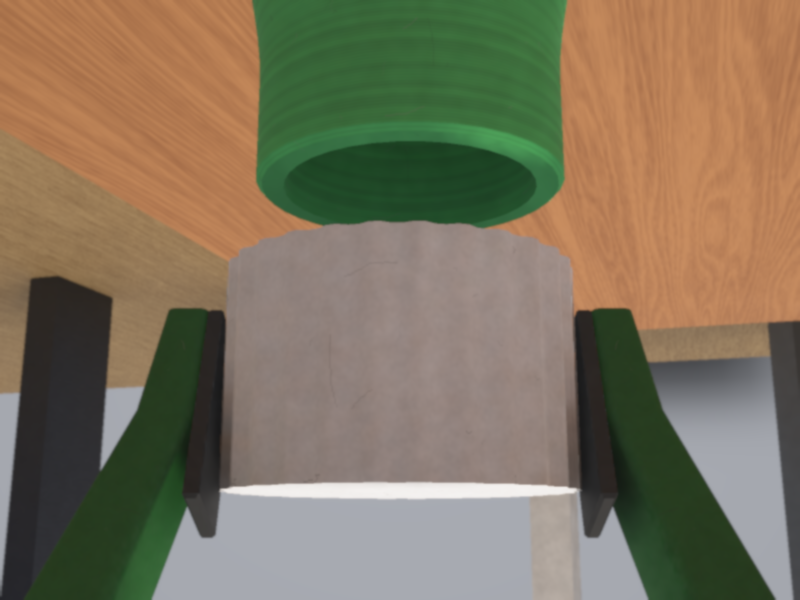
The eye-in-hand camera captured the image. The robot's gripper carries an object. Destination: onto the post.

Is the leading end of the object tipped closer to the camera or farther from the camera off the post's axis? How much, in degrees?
0°
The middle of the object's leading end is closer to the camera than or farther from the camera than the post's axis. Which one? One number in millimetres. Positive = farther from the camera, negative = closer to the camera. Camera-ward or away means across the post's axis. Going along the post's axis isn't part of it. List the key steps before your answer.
Leading end at [400, 274], post at [410, 191]
Gap along the axis ≈ 10.6 mm
Pushed straight on, it lands at [400, 207]
Its miss has a component of 16.3 px farther from the camera
Scale that way ≈ 2.29 px/mm
Offset = 16.3 / 2.29 = 7.1 mm
=> 7.1
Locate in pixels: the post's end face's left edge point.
[263, 191]
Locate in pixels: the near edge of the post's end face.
[410, 131]
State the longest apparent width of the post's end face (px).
296
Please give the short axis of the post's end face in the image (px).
104
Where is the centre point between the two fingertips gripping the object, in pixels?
[400, 334]
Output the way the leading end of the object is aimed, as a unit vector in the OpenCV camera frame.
[0.00, -0.97, 0.24]
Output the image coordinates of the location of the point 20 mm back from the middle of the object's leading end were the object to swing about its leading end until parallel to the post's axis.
[400, 408]
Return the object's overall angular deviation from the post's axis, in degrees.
0
